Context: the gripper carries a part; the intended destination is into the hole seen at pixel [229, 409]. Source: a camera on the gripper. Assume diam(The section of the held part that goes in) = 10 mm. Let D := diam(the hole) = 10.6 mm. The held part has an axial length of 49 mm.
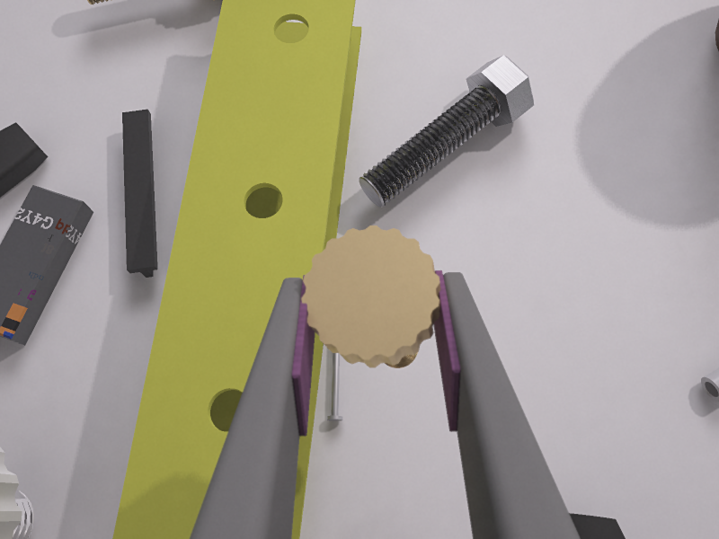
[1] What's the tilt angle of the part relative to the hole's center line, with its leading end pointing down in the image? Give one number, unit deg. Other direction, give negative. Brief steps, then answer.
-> Leading end at (398, 348)
30 mm back along its center line: (382, 317)
If it were straight, that would be at (401, 314)
The difference has a component of 2.0 px down in the image
At about 4.91 px/mm, that's 2.0 / 4.91 = 0.4 mm
Its rear end leans asin(0.4 / 30) = 1° that way, so its leading end points up in the image
Answer: -1

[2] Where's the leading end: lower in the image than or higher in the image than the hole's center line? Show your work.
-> Leading end at (398, 348), hole at (229, 409)
Gap along the axis ≈ 9.1 mm
Pushed straight in, it lands at (397, 356)
Its miss has a component of 52.5 px up in the image
Scale that way ≈ 4.03 px/mm
Offset = 52.5 / 4.03 = 13.0 mm
Answer: Higher

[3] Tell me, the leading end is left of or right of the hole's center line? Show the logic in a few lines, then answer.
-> Leading end at (398, 348), hole at (229, 409)
Gap along the axis ≈ 9.1 mm
Pushed straight in, it lands at (397, 356)
Its miss has a component of 166.8 px right
Scale that way ≈ 4.03 px/mm
Offset = 166.8 / 4.03 = 41.4 mm
Answer: Right

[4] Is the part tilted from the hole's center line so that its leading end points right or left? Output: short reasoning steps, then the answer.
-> Leading end at (398, 348)
30 mm back along its center line: (382, 317)
If it were straight, that would be at (401, 314)
The difference has a component of 18.7 px left
At about 5.09 px/mm, that's 18.7 / 5.09 = 3.7 mm
Its rear end leans asin(3.7 / 30) = 7° that way, so its leading end points right
Answer: Right

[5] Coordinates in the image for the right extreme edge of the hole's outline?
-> (250, 409)

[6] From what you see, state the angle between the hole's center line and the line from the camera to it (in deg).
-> 14°

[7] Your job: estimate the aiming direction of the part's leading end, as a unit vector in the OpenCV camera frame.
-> [0.15, 0.31, 0.94]

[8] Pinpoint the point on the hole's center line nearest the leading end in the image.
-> (221, 404)
